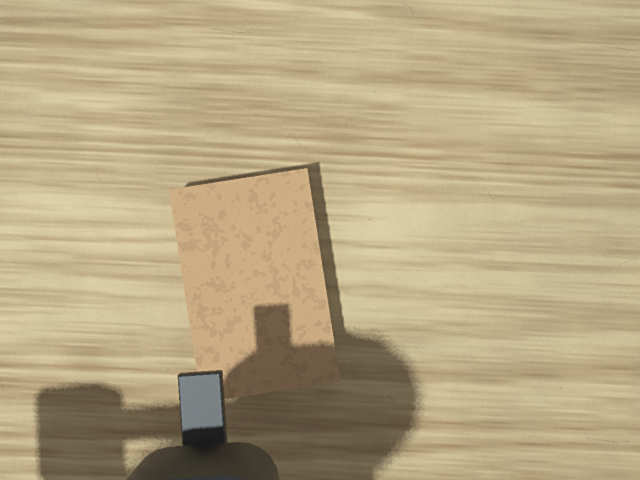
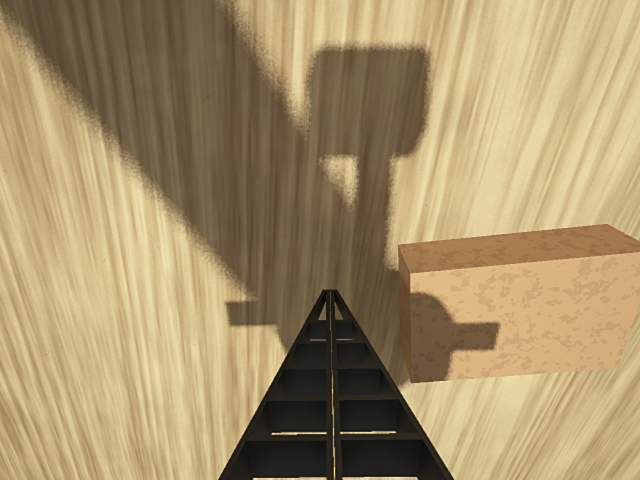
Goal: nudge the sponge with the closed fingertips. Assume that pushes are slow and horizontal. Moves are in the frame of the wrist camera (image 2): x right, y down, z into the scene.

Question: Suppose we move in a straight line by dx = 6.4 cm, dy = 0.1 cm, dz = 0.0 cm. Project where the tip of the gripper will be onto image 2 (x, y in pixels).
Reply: (477, 296)

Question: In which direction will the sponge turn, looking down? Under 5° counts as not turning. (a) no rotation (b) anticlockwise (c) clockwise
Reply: c

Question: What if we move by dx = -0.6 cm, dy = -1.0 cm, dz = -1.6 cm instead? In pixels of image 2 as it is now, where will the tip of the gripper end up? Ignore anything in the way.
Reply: (316, 275)
